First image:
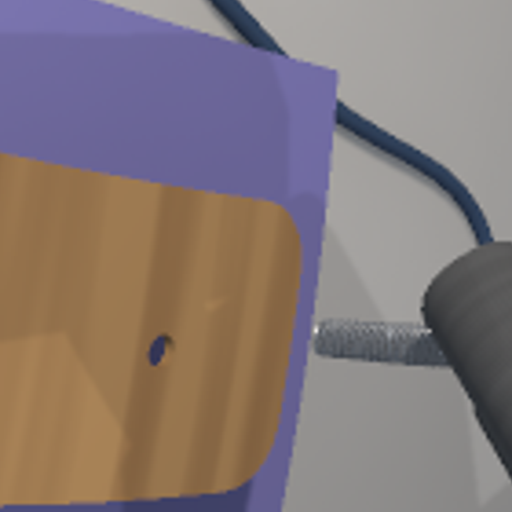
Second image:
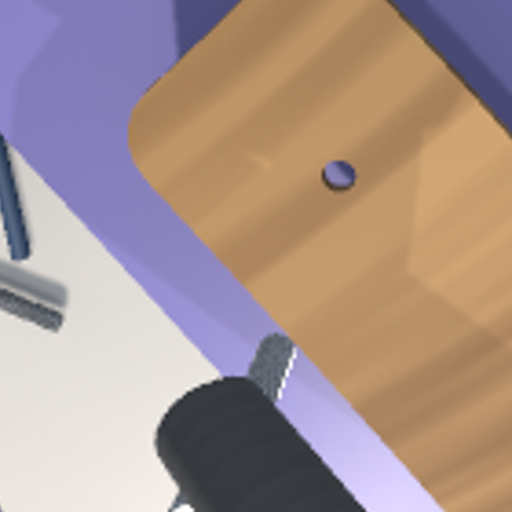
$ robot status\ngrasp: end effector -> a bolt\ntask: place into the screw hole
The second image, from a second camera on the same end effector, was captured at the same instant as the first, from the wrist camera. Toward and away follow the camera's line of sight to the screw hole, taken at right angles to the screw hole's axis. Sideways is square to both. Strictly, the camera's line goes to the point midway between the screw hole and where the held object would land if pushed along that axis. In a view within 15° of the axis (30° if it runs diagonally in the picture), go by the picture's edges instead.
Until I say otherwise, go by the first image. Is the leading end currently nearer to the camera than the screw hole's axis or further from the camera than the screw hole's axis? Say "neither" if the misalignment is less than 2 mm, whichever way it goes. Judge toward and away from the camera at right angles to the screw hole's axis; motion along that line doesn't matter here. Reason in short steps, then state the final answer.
The first image: leading end at x=324, y=337, screw hole at x=161, y=351
The second image: leading end at x=277, y=347, screw hole at x=338, y=176
Let g be the gap along the axis, d the offset away from the first image's camera, and s the offset downward in the first image
s ≈ -3.6 mm
In the first image it looks 15.5 mm out along the axis: 0.72 g + 0.69 d + 0.01 s = 15.5
In the second image it looks 17.8 mm out along the axis: 0.52 g - 0.46 d - 0.72 s = 17.8
Solving: g = 25.6 mm, d = -4.2 mm
So: Nearer

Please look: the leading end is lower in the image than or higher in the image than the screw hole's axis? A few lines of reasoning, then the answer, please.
Leading end at x=324, y=337, screw hole at x=161, y=351
Gap along the axis ≈ 25.6 mm
Pushed straight in, it lands at x=142, y=318
Its miss has a component of 30.4 px toward the top of the picture
Scale that way ≈ 8.37 px/mm
Offset = 30.4 / 8.37 = 3.6 mm
So: Higher
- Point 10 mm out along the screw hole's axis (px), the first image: x=226, y=361
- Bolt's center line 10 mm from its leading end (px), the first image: x=406, y=344
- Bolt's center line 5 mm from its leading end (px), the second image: x=264, y=379
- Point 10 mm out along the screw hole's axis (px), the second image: x=319, y=221
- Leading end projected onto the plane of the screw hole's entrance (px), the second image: x=335, y=217
